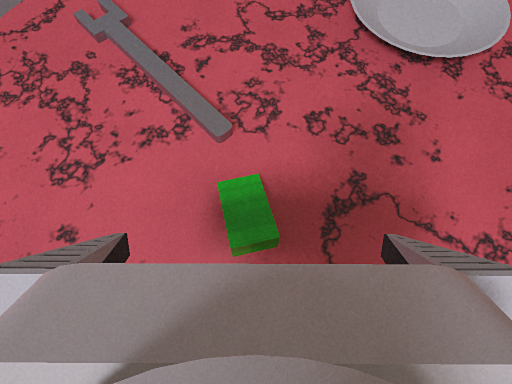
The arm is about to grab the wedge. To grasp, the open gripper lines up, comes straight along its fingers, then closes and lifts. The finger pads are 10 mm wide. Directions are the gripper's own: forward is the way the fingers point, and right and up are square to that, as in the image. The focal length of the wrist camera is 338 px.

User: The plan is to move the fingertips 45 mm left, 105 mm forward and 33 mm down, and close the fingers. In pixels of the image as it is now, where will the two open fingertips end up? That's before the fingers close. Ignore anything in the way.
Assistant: (123, 213) and (264, 213)

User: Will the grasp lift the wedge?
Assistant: No

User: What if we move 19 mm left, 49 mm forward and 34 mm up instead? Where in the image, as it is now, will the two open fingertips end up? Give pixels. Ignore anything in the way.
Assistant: (116, 137) and (320, 138)

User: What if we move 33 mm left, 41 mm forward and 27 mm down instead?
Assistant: (100, 249) and (289, 250)
